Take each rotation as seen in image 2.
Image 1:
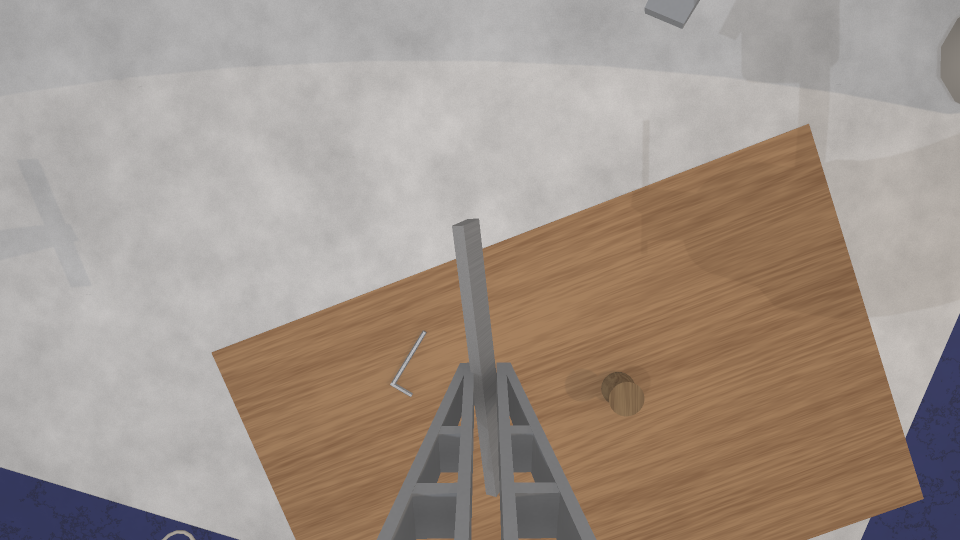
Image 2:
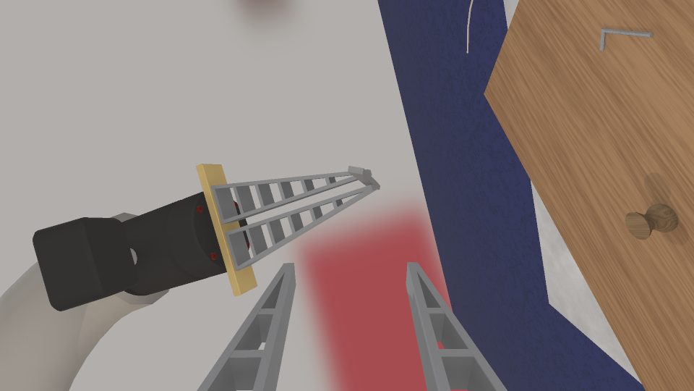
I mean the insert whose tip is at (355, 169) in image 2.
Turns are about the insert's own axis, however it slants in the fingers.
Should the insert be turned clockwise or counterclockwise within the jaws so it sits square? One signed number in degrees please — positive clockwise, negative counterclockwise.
-28
